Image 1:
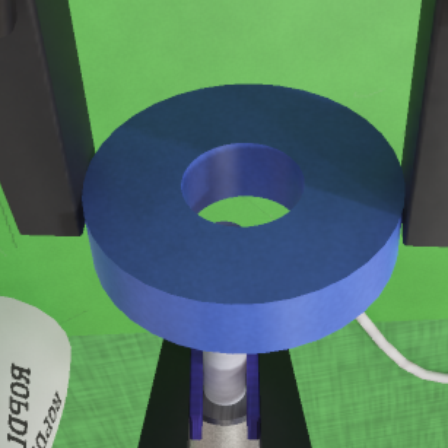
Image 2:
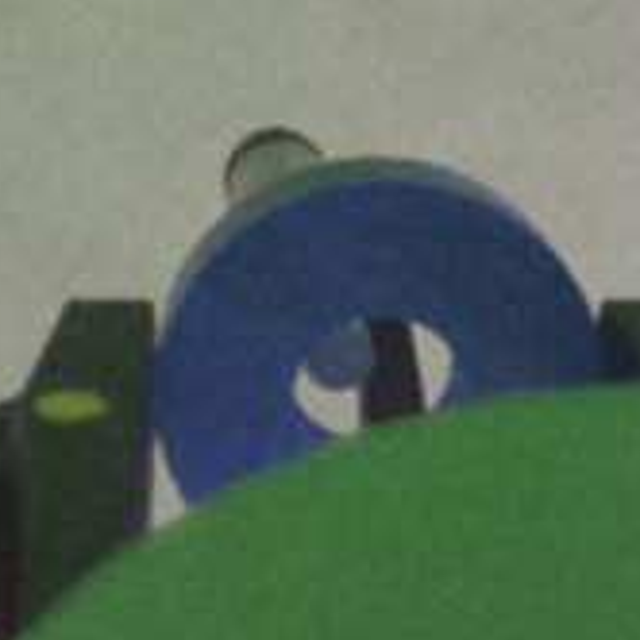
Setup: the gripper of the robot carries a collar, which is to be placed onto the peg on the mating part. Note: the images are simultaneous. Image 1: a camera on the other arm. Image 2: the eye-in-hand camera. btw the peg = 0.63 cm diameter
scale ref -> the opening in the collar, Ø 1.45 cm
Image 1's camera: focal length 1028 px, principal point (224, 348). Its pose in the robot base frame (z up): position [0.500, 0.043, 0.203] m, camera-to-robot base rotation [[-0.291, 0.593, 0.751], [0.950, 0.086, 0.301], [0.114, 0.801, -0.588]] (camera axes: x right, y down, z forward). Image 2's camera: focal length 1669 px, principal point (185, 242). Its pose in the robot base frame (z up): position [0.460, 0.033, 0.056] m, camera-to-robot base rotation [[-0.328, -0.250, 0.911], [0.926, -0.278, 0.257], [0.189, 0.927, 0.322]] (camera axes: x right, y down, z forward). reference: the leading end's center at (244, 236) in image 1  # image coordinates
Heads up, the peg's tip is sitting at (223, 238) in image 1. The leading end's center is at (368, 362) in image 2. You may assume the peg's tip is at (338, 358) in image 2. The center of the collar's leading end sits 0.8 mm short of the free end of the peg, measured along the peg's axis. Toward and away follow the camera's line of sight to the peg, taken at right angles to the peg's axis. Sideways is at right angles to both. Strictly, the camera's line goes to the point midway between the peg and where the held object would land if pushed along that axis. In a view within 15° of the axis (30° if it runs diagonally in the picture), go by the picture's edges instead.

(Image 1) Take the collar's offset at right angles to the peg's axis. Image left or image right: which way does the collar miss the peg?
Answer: Image right
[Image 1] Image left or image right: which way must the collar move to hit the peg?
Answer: Image left
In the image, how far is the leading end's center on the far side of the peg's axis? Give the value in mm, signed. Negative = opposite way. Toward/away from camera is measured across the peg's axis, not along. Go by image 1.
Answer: -0.3
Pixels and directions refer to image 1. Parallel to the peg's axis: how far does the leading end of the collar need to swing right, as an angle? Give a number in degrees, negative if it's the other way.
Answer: -2
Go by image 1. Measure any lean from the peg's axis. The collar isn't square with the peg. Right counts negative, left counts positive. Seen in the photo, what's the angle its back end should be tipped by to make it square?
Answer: -2°
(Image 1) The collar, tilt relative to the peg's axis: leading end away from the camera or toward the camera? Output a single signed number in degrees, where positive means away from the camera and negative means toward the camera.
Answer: 0
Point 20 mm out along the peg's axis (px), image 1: (223, 109)
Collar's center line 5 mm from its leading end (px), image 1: (243, 206)
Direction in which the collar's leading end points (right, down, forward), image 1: [0.04, 0.63, 0.78]
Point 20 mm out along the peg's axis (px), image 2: (370, 448)
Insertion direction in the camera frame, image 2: [-0.04, -0.28, 0.96]
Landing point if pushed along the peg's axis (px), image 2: (367, 359)
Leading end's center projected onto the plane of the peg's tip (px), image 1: (244, 240)
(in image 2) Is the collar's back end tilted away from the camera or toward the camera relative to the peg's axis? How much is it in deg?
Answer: Toward, 1°
